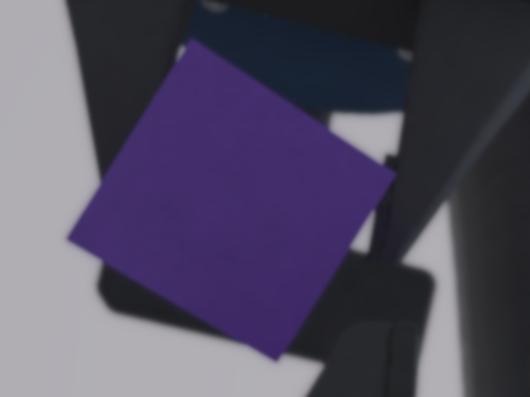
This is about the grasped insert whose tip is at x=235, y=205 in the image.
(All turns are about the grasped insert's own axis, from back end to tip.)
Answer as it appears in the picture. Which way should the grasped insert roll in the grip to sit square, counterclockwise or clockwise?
Counterclockwise
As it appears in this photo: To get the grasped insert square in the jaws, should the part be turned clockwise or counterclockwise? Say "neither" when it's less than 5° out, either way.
Counterclockwise
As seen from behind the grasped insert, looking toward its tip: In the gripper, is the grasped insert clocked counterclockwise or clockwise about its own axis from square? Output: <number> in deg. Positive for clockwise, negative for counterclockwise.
-21
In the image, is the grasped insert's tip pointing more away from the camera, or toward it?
Toward
